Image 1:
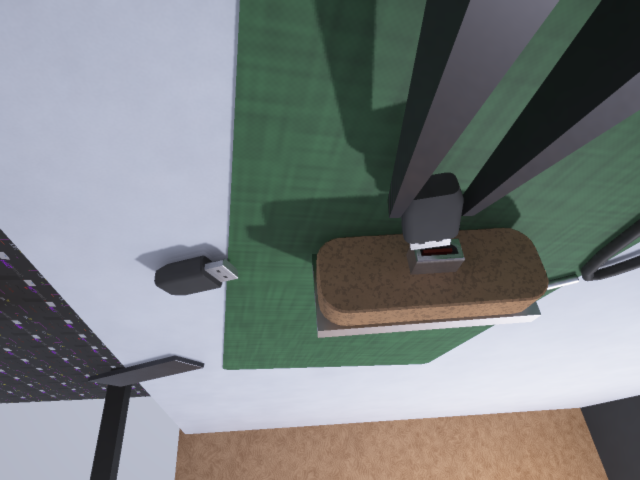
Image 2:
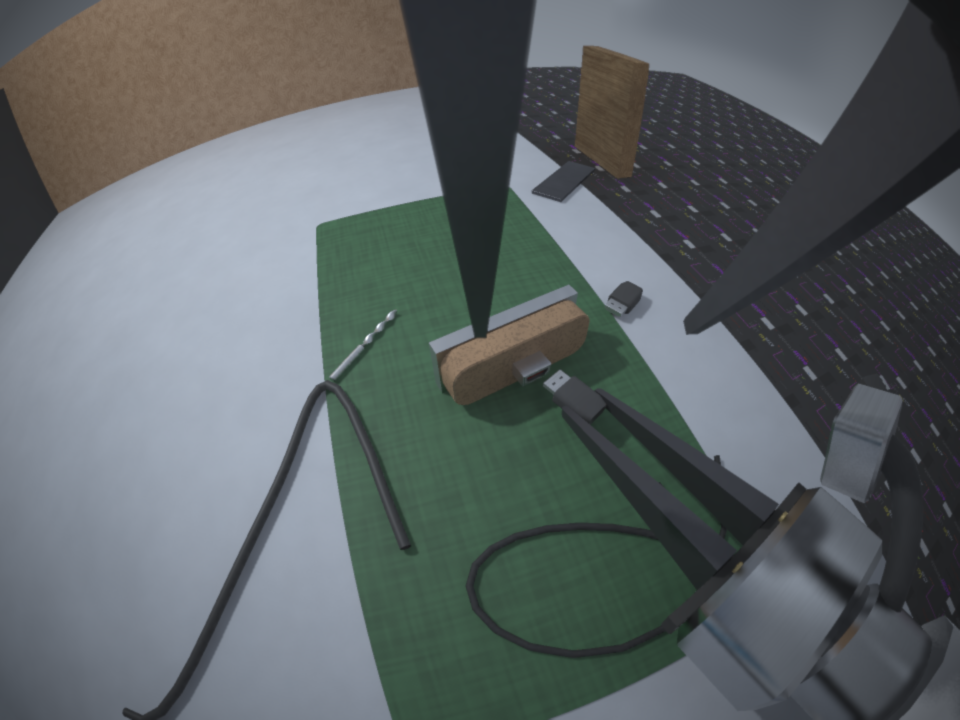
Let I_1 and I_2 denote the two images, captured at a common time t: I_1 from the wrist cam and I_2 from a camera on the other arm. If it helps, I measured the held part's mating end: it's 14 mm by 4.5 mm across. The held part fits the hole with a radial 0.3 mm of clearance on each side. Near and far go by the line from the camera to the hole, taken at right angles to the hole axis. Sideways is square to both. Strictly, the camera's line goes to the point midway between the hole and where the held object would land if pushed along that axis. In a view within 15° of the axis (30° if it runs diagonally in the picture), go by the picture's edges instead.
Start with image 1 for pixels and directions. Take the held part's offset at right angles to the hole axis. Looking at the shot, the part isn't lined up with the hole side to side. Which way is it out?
Left
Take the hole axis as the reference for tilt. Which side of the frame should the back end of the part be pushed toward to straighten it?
Right
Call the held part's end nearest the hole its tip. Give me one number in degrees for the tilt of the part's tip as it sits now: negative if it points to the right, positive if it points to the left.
-11°
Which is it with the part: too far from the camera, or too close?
Too close to the camera, 3.3 mm.
